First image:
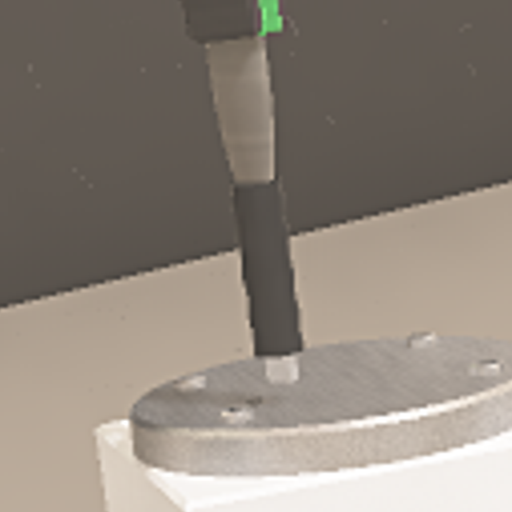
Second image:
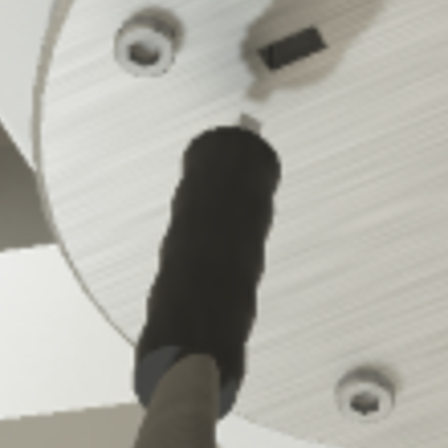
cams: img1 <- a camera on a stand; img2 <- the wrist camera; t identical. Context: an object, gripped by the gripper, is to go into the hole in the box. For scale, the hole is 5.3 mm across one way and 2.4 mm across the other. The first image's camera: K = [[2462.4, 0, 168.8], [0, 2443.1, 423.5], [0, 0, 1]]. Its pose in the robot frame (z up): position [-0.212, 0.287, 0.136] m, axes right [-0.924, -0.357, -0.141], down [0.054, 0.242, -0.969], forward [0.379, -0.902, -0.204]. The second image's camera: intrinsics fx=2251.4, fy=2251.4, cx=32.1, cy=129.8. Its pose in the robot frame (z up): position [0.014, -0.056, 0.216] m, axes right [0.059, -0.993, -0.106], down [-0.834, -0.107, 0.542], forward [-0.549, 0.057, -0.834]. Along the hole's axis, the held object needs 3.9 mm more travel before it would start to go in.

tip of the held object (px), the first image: (283, 380)
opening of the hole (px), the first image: (256, 401)
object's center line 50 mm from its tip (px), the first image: (237, 61)
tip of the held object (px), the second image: (238, 134)
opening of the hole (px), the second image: (292, 49)
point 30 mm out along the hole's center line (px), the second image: (287, 269)
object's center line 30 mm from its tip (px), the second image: (188, 370)
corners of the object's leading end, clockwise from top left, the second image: (242, 111), (260, 121), (235, 156), (217, 147)
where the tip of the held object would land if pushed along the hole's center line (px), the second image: (239, 109)
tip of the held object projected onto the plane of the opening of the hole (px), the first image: (286, 404)

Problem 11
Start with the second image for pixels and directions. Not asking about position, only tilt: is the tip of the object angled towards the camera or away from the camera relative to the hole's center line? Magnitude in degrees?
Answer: towards, 0.8°

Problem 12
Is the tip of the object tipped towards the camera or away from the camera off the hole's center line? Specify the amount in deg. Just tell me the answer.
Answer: towards, 0.8°

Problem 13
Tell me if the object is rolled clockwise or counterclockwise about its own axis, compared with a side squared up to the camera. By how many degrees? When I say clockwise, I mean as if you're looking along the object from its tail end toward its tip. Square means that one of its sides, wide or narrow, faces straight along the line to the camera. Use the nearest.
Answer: clockwise, 19.3°

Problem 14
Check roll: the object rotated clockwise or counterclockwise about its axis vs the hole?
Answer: counterclockwise

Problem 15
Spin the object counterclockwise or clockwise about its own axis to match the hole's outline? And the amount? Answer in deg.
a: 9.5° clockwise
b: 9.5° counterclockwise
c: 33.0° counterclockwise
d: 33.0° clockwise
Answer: d

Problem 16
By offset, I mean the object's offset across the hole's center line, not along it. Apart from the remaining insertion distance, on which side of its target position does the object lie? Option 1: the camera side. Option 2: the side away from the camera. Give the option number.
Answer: 2

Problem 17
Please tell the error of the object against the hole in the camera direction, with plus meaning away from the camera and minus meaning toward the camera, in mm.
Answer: +5.9 mm

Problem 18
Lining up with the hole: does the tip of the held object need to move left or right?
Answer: right

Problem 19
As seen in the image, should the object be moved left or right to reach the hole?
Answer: Right

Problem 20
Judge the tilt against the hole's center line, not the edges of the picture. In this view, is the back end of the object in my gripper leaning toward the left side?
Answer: Yes

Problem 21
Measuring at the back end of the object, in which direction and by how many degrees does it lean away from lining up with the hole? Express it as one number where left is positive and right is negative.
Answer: +5.0°
